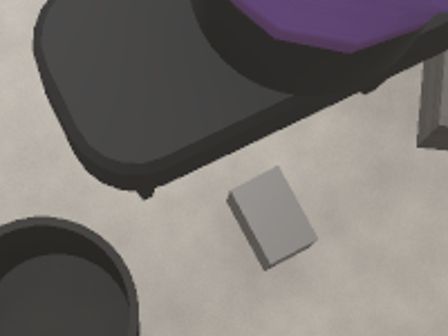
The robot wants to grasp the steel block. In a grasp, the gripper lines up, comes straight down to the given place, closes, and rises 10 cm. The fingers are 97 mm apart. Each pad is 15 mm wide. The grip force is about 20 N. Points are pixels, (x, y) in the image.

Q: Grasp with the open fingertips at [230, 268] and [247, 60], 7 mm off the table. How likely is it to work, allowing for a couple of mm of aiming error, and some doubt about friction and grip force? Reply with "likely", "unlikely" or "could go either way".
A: unlikely
